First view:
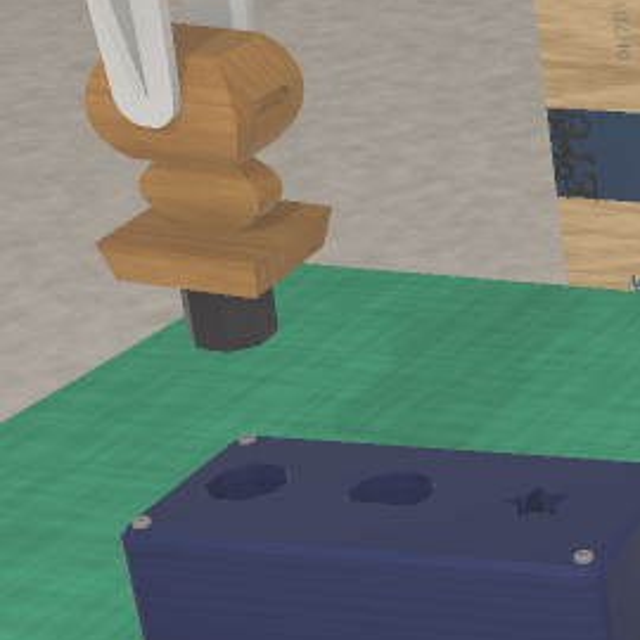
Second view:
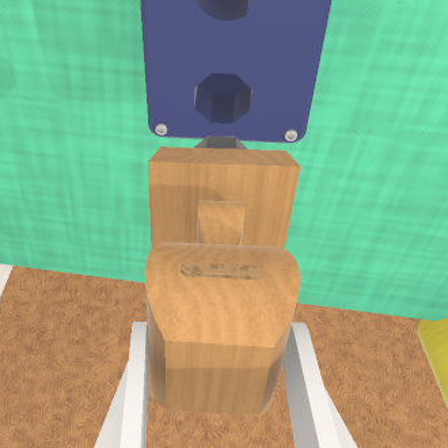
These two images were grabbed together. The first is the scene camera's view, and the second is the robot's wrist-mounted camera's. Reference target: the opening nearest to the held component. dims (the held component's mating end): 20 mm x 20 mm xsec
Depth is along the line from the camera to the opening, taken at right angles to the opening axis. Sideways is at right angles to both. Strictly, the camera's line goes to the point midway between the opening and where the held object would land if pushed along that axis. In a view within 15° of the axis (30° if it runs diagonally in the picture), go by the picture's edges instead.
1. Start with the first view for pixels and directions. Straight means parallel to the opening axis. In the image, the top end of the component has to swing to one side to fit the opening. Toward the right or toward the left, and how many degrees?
Toward the left, 1.5°
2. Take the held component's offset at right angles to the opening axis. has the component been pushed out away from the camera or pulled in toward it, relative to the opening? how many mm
pulled in toward the camera, 4 mm
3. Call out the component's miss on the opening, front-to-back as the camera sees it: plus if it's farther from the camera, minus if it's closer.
-4 mm
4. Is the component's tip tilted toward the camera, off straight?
No.
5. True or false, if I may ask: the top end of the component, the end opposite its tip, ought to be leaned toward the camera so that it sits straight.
False
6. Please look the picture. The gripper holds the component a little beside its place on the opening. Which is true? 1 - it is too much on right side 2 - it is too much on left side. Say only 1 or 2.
1
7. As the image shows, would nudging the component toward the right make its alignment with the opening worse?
Yes
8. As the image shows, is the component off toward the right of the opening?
Yes
